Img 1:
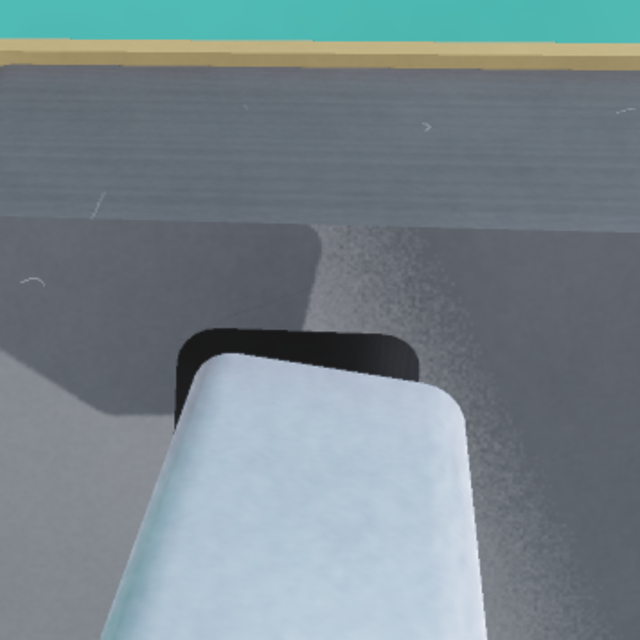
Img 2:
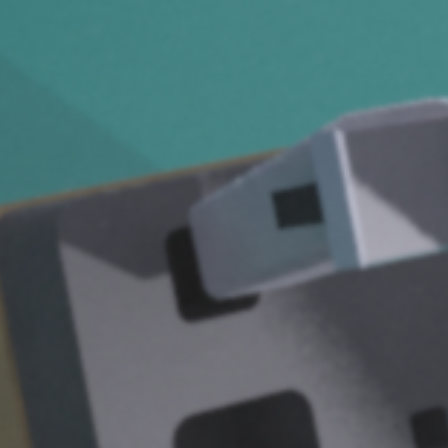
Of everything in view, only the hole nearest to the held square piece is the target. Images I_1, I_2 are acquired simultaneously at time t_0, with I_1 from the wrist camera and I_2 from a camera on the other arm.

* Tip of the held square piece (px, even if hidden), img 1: (315, 485)
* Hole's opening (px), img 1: (291, 432)
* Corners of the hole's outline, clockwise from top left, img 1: (178, 326), (424, 335), (401, 534), (170, 521)
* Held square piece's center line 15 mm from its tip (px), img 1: (304, 576)
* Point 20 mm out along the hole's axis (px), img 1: (321, 566)
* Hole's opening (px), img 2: (212, 269)
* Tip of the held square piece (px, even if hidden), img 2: (243, 244)
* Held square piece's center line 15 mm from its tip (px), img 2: (264, 234)
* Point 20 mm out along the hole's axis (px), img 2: (257, 268)
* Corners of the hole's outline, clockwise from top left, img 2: (161, 231), (245, 213), (263, 307), (180, 327)
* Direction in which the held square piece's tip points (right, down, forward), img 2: [-0.07, 0.17, 0.98]
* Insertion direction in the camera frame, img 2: [-0.29, 0.06, 0.96]
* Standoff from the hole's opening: 1.67 cm
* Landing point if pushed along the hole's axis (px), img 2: (206, 246)
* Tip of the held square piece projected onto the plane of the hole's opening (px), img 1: (291, 381)
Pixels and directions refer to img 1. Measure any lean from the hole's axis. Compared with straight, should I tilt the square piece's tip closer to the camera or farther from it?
Closer to the camera.
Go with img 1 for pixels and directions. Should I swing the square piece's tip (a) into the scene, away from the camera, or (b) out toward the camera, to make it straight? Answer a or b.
b
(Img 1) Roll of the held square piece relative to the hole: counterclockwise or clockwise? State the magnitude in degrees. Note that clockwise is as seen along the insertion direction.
2° clockwise
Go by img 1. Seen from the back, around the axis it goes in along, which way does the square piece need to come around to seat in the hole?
Counterclockwise
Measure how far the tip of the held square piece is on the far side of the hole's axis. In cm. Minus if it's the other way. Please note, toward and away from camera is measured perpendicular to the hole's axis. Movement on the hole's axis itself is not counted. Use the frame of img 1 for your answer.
-0.57
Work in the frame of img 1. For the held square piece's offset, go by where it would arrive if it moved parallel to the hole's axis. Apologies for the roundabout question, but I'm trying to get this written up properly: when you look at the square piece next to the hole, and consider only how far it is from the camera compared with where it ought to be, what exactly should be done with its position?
Move it farther from the camera
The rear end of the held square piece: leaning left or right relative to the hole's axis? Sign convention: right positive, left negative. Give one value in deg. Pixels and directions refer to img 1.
-9
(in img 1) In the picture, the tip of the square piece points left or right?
right
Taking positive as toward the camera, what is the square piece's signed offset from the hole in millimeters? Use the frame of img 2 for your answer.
+1.3 mm
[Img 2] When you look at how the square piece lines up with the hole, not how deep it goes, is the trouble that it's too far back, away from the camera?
No
